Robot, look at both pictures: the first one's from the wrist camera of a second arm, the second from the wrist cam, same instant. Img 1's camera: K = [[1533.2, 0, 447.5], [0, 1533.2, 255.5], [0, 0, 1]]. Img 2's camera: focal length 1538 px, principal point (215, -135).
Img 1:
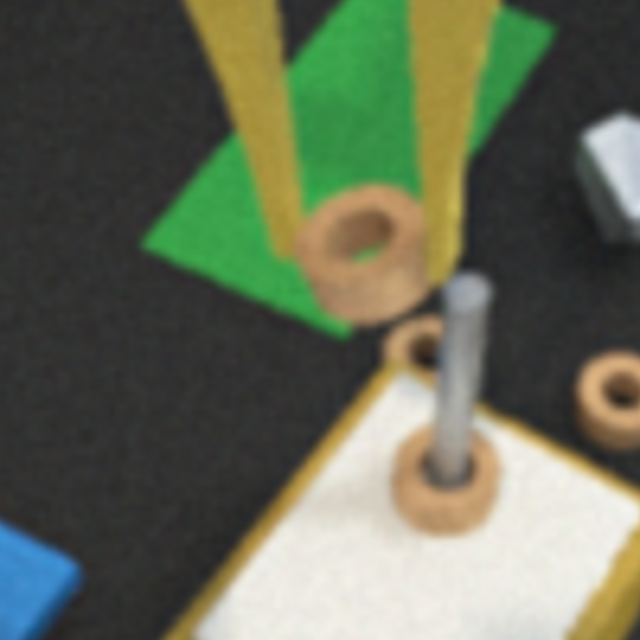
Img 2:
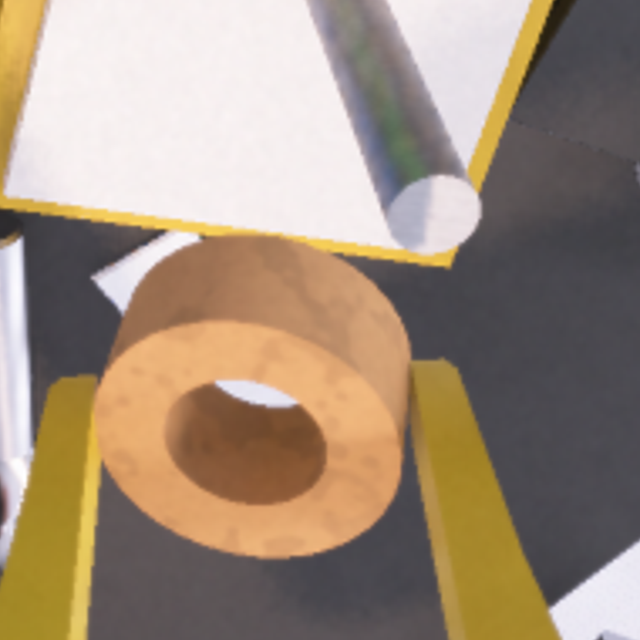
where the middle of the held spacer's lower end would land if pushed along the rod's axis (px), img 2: (253, 292)
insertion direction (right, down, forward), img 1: [-0.06, 0.62, 0.78]
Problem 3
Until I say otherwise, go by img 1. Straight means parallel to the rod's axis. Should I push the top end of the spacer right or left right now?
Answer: Right
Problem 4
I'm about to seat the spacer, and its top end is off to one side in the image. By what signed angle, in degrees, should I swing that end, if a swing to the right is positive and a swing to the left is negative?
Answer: 18°
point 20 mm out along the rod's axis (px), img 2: (532, 453)
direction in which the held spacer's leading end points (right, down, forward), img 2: [0.18, -0.42, 0.89]
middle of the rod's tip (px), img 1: (466, 291)
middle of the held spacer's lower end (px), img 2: (266, 347)
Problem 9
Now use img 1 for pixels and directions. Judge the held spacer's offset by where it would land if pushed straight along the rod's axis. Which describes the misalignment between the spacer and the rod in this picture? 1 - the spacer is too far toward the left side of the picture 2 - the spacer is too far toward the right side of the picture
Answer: 1
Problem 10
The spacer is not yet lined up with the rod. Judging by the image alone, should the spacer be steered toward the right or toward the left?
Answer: Toward the right
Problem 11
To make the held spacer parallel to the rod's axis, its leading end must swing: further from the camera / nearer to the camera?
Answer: further
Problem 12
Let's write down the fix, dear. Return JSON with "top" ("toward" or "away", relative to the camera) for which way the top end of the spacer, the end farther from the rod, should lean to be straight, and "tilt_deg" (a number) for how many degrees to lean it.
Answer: {"top": "toward", "tilt_deg": 4}
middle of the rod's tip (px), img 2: (434, 215)
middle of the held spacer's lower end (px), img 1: (376, 273)
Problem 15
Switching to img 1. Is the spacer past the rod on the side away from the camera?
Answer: No
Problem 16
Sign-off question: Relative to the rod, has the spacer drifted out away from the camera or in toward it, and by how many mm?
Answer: In toward the camera, 1.9 mm
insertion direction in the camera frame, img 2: [-0.13, -0.41, 0.90]
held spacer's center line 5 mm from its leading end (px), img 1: (365, 249)
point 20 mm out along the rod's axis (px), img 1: (477, 196)
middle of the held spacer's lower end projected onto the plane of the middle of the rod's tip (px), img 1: (375, 296)
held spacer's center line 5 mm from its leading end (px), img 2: (252, 407)
